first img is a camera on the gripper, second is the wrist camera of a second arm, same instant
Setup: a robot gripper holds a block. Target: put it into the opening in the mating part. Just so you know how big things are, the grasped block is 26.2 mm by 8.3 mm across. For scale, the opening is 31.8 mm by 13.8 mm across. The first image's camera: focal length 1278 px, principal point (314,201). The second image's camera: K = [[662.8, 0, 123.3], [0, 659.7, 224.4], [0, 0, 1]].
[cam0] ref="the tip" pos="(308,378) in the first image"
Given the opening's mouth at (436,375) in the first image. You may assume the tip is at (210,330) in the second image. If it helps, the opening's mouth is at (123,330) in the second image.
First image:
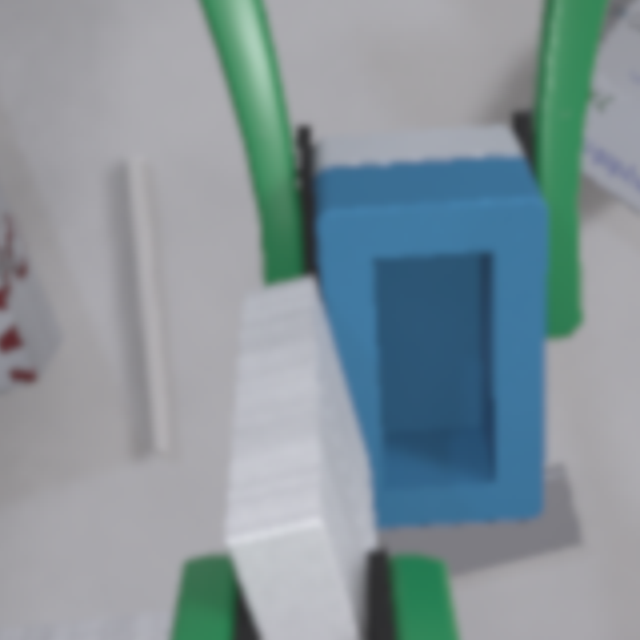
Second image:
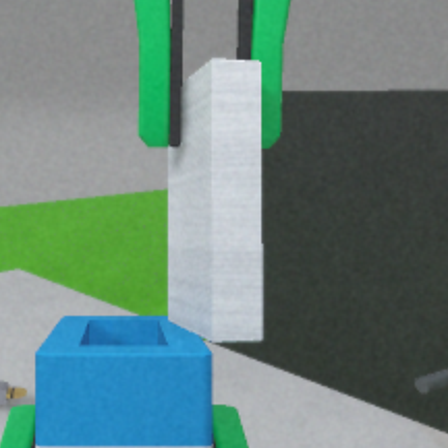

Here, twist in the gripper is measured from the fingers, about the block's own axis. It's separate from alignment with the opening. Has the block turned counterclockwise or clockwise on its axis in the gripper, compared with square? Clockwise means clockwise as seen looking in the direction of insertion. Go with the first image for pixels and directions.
Counterclockwise
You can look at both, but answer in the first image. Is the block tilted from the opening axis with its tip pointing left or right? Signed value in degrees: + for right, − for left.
0
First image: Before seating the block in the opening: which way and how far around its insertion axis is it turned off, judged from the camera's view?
counterclockwise 11°
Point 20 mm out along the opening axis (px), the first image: (456,475)
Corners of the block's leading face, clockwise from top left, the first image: (243,291), (313,274), (368,460), (303,475)
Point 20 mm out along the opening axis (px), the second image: (123,218)
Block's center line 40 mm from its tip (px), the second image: (209,105)
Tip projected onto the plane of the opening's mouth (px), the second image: (210,331)
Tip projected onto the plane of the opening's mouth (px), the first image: (307,378)
